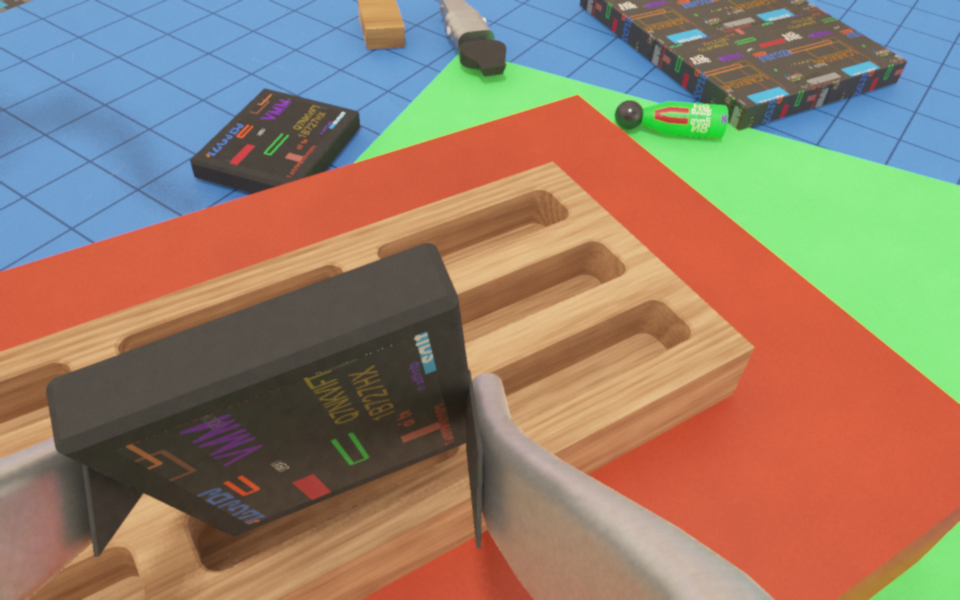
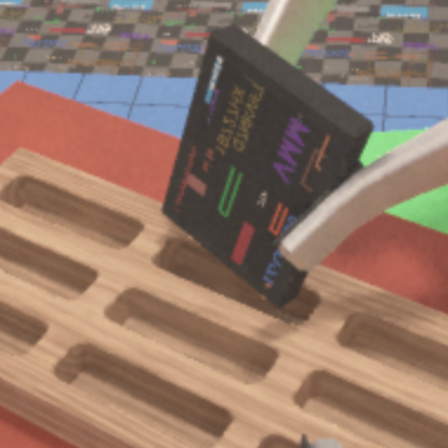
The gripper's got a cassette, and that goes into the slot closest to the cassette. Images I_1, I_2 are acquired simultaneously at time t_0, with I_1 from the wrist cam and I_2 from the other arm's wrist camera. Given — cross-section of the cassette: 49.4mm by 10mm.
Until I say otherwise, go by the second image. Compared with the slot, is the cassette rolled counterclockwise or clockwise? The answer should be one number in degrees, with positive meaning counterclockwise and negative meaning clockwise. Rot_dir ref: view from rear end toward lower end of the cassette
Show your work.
Across its lower end, its midline runs from (172, 211) to (284, 302)
Matched to the slot, that would run from (164, 216) to (291, 296)
So it's rolled about 10° clockwise
=> -10

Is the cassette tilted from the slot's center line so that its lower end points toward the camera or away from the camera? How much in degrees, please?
Toward, 3 deg

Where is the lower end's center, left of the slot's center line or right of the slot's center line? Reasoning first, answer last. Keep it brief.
Lower end at (227, 255), slot at (234, 277)
Gap along the axis ≈ 5.7 mm
Pushed straight in, it lands at (228, 268)
Its miss has a component of 5.1 px left
Scale that way ≈ 3.29 px/mm
Offset = 5.1 / 3.29 = 1.6 mm
=> Left

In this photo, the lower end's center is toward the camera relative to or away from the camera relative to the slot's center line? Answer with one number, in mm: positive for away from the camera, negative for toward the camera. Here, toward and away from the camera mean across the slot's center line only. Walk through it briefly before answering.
The second image: lower end at (227, 255), slot at (234, 277)
The first image: lower end at (350, 464), slot at (330, 478)
Let g be the gap along the axis, d the offset away from the second image's camera, and s the offset to the right in the second image
s ≈ -1.5 mm
In the second image it looks 6.8 mm out along the axis: 0.69 g + 0.73 d = 6.8
In the first image it looks 1.9 mm out along the axis: 0.52 g - 0.53 d - 0.67 s = 1.9
Solving: g = 5.7 mm, d = 3.9 mm
=> +3.9

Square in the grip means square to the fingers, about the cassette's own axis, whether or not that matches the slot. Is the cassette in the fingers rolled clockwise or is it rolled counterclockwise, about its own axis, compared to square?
Counterclockwise

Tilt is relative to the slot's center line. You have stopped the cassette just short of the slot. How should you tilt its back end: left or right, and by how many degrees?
Left, 19°

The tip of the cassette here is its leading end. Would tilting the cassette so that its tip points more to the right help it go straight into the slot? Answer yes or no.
yes
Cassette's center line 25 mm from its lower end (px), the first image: (321, 427)
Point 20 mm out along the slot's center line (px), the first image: (320, 419)
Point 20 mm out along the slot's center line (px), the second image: (230, 229)
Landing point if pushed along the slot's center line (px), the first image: (352, 479)

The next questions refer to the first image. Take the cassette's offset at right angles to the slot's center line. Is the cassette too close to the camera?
Yes.
